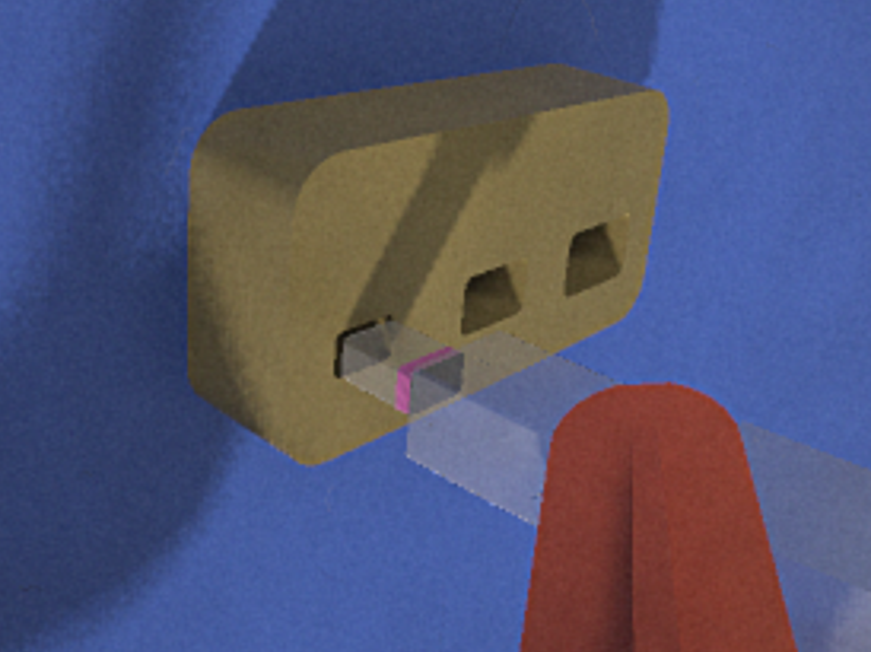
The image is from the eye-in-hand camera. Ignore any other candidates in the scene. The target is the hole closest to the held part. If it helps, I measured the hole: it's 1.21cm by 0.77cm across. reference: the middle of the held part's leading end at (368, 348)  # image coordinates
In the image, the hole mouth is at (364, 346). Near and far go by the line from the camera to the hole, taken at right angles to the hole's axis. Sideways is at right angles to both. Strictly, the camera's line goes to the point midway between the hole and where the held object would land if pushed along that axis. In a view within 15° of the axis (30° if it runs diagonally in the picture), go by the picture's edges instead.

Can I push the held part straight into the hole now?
Yes. It's lined up and straight, so slide it straight in.

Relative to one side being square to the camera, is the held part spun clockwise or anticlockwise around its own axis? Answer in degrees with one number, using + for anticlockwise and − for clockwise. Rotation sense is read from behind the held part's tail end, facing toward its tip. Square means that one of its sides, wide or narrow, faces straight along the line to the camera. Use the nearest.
+35

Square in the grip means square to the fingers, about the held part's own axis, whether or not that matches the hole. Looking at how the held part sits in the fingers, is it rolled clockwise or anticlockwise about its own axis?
Clockwise

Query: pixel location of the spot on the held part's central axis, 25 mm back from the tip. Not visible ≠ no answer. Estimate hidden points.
(498, 414)

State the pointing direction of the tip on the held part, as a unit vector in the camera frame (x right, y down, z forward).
[-0.82, -0.23, 0.52]

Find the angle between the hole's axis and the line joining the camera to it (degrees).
52

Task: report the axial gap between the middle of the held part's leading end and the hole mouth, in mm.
0.9

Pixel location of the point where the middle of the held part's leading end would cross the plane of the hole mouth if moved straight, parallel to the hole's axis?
(363, 346)

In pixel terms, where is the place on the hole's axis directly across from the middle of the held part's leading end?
(368, 348)
